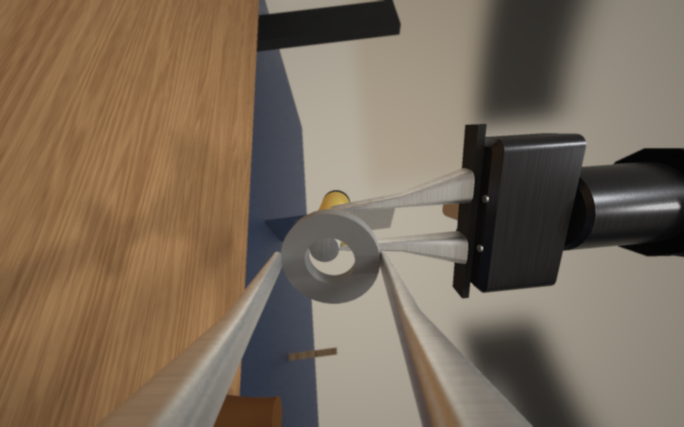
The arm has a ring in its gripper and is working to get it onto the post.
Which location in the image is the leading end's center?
x=332, y=254
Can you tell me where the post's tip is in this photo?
x=324, y=248
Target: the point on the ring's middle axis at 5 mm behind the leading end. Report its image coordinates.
x=330, y=258
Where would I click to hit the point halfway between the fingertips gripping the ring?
x=330, y=258
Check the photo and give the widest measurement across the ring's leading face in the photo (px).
94 px
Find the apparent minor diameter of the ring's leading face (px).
84 px
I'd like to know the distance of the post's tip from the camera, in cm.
15.0 cm
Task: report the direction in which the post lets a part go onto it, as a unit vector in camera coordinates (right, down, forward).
[0.02, -0.31, 0.95]
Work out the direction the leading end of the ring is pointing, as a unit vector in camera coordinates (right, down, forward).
[0.08, -0.31, 0.95]
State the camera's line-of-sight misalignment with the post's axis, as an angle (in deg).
26°
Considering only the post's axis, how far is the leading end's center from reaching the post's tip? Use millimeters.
12.9 mm
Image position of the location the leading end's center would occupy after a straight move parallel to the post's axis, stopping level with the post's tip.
x=334, y=243
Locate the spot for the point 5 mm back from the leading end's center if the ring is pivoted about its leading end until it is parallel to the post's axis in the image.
x=331, y=258
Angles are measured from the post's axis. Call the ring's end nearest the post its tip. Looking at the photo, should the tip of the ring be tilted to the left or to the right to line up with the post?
To the left.
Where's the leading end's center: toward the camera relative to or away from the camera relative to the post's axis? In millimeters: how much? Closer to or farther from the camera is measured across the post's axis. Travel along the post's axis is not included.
toward, 4.5 mm
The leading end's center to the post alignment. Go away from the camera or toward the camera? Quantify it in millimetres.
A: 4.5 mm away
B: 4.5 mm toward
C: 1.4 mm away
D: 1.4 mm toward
A
